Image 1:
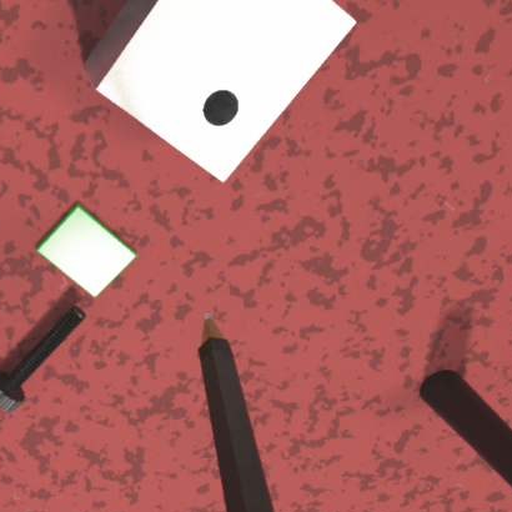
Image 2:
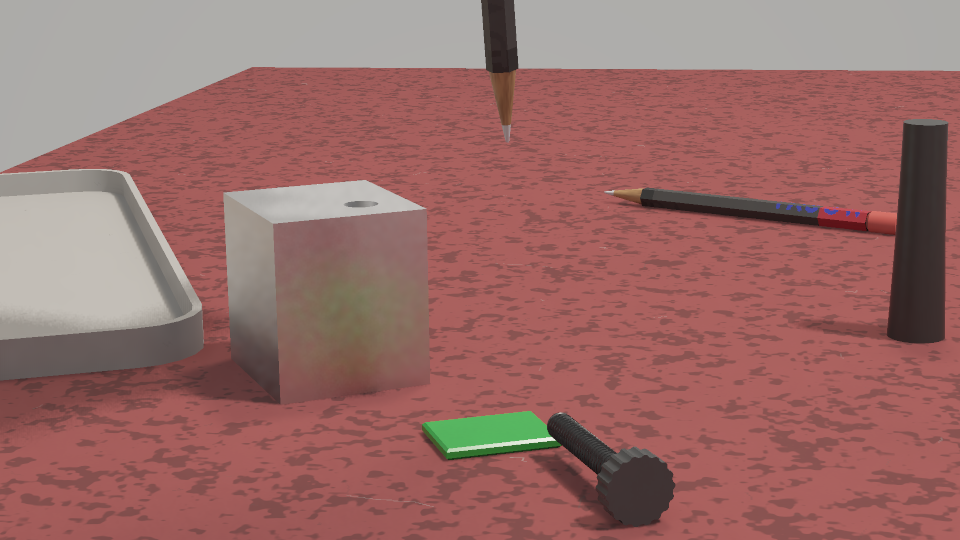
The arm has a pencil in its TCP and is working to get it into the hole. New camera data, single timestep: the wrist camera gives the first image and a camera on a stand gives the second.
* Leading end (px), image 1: [207, 313]
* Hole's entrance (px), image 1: [220, 108]
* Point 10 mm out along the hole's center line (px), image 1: [232, 116]
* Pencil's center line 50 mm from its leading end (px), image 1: [237, 453]
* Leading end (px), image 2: [507, 142]
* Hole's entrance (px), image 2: [360, 204]
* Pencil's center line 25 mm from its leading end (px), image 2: [499, 33]
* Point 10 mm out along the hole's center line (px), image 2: [359, 163]
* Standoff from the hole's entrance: 18.7 mm
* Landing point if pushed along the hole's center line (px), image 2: [508, 223]
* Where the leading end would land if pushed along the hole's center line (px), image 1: [189, 280]
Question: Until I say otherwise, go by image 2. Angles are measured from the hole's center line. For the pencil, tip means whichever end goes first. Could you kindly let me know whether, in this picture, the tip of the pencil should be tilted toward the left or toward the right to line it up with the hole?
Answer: The tip should be tilted toward the left.
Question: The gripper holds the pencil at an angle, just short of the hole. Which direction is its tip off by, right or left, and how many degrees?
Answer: Right, 4 degrees
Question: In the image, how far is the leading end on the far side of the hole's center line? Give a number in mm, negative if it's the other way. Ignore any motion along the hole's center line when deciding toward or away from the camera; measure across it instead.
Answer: -26.3
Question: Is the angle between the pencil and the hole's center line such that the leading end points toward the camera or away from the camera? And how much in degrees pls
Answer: Away, 7 deg
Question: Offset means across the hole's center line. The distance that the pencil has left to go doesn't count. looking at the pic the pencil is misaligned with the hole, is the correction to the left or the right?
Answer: to the left
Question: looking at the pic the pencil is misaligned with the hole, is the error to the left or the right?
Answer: to the right
